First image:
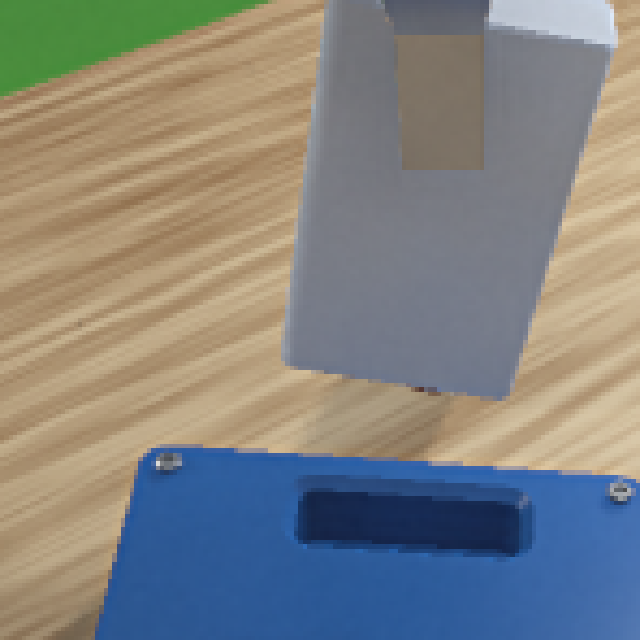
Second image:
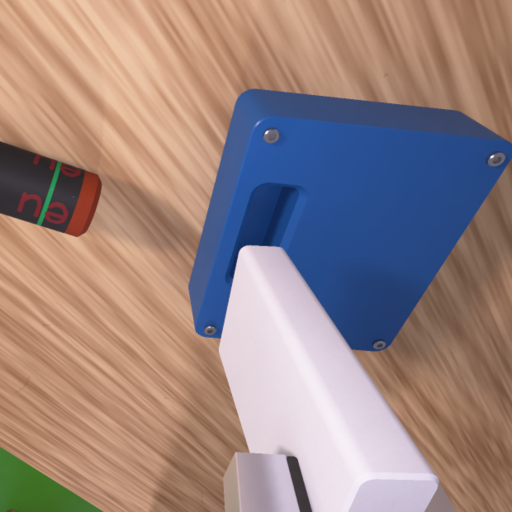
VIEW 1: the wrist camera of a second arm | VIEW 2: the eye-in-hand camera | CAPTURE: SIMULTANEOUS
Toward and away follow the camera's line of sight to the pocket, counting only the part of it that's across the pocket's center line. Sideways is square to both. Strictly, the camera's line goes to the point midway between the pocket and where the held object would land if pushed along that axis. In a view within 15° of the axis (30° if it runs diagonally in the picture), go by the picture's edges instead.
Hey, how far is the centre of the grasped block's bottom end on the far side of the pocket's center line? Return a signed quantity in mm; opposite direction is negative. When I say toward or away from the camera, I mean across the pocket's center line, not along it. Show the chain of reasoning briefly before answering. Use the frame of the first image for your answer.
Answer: The first image: tip at (396,360), pocket at (409,515)
The second image: tip at (249,303), pocket at (263,240)
Let g be the gap along the axis, d the offset away from the first image's camera, and s the offset to the right in the first image
s ≈ -3.0 mm
In the first image it looks 25.1 mm out along the axis: 0.7 g + 0.71 d + 0.01 s = 25.1
In the second image it looks 15.2 mm out along the axis: 0.66 g - 0.38 d - 0.65 s = 15.2
Solving: g = 25.8 mm, d = 10.0 mm
Answer: 10.0

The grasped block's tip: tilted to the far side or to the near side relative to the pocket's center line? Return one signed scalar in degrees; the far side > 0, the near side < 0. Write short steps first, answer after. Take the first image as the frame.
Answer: Tip at (396,360)
30 mm back along its center line: (430,206)
If it were straight, that would be at (401,200)
The difference has a component of 3.3 px to the near side
At about 3.95 px/mm, that's 3.3 / 3.95 = 0.8 mm
Its back end leans asin(0.8 / 30) = 2° that way, so its tip points to the far side
Answer: 2

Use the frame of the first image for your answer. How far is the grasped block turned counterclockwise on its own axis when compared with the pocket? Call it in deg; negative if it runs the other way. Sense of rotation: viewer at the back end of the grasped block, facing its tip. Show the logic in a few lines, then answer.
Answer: Across its tip, its midline runs from (285,343) to (506,377)
Matched to the pocket, that would run from (285,340) to (506,380)
So it's rolled about 2° counterclockwise
Answer: 2

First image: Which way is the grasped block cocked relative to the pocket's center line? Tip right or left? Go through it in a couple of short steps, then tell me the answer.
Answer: Tip at (396,360)
30 mm back along its center line: (430,206)
If it were straight, that would be at (401,200)
The difference has a component of 28.6 px right
At about 6.72 px/mm, that's 28.6 / 6.72 = 4.3 mm
Its back end leans asin(4.3 / 30) = 8° that way, so its tip points left
Answer: left
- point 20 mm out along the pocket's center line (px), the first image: (412,428)
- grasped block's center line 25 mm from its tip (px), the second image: (280,371)
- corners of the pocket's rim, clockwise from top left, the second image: (259,187), (303,191), (267,286), (228,282)
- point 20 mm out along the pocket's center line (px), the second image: (281,283)
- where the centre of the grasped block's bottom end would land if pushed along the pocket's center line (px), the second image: (231,245)
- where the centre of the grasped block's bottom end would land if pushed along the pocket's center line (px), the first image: (393,474)
